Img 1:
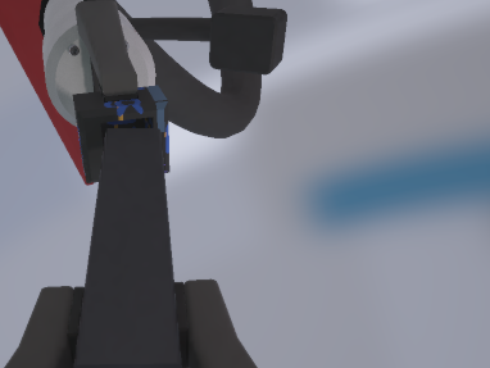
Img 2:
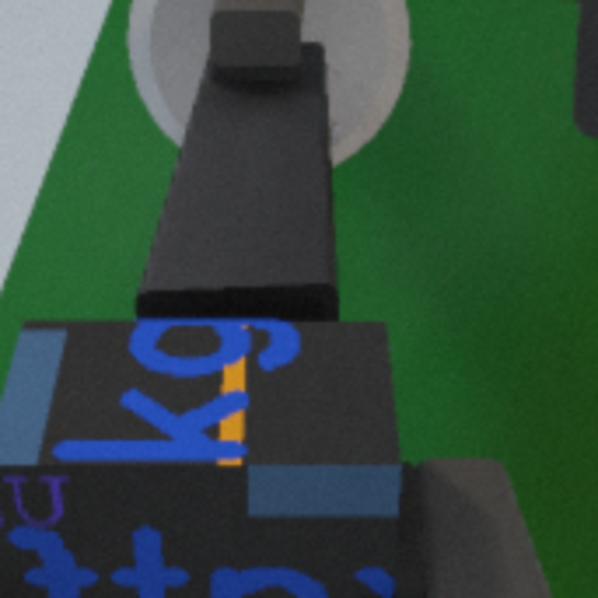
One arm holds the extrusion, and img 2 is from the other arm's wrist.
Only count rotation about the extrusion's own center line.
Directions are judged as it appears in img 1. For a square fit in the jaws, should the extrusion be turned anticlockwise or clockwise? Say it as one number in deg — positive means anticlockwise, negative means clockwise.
3
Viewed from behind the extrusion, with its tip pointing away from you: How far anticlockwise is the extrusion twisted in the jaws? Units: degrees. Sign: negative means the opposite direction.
-3
